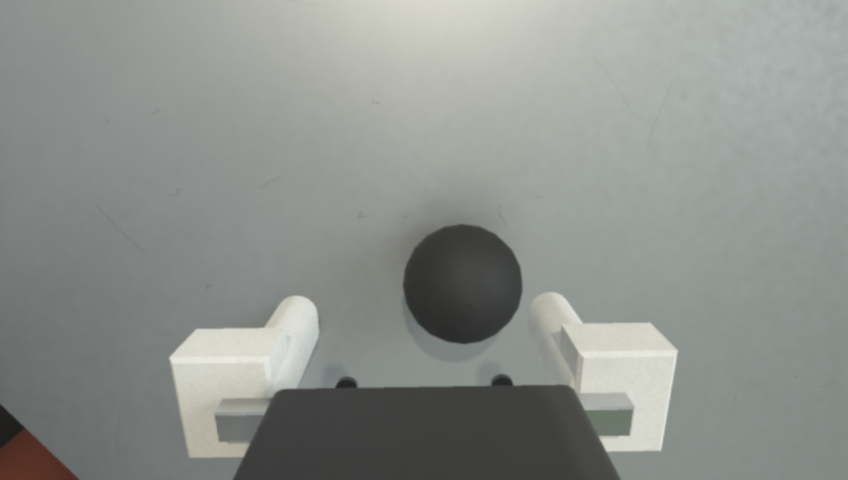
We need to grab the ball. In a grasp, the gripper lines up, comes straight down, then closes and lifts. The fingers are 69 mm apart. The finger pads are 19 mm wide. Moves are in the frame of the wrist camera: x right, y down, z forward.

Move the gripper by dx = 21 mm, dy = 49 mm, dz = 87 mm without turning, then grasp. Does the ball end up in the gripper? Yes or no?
No

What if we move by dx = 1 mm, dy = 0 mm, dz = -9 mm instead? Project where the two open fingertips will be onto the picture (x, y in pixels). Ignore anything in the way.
(316, 324) and (536, 321)

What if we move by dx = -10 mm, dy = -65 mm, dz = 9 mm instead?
(297, 129) and (494, 127)

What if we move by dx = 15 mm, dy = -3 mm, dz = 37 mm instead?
(375, 298) and (543, 295)

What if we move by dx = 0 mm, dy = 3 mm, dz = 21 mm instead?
(331, 318) and (514, 316)
